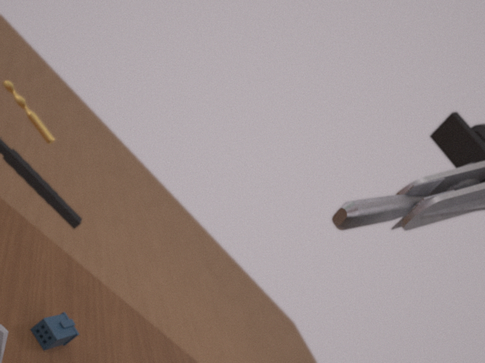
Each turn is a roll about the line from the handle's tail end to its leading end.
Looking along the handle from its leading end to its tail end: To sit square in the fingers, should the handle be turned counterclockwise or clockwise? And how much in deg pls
Clockwise, 5°
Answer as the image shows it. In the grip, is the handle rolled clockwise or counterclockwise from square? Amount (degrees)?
Counterclockwise, 5°
